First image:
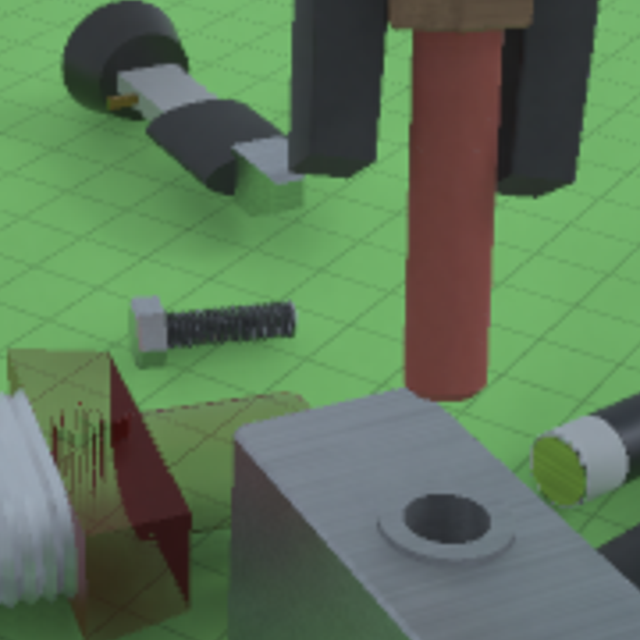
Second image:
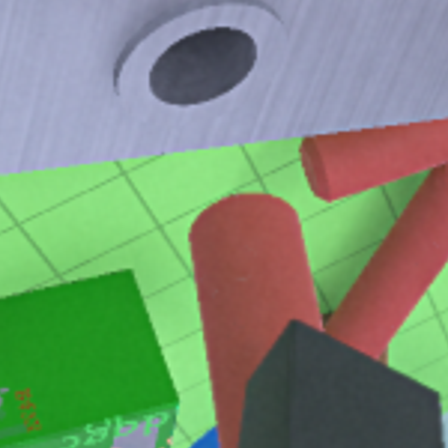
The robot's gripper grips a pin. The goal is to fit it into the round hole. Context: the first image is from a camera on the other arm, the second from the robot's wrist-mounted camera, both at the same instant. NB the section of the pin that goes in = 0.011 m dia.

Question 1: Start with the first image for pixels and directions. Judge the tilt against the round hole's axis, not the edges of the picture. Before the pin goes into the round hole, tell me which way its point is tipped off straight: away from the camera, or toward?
Toward

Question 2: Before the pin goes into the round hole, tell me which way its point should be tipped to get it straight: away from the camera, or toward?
Away

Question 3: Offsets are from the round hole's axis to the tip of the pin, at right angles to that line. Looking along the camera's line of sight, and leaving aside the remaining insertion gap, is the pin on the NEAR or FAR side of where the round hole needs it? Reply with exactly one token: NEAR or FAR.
FAR

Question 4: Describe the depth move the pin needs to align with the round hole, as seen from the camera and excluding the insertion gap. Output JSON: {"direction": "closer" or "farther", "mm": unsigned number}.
{"direction": "closer", "mm": 1.2}

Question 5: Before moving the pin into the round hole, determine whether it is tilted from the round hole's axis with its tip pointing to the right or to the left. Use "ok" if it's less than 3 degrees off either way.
right
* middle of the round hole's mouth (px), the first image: (447, 518)
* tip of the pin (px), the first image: (444, 392)
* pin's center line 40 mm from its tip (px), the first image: (455, 86)
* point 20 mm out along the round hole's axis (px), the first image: (461, 394)
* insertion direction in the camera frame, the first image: [0.00, 0.82, 0.57]
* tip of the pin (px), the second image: (242, 220)
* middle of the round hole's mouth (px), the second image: (203, 67)
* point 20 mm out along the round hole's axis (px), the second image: (268, 215)
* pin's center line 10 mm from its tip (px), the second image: (257, 300)
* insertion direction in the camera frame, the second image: [-0.37, -0.68, 0.64]
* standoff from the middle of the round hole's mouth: 19.3 mm
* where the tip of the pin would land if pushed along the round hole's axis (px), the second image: (181, 76)
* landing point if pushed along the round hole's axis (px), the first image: (431, 511)

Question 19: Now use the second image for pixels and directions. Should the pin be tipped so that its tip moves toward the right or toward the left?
Its tip should move toward the left.
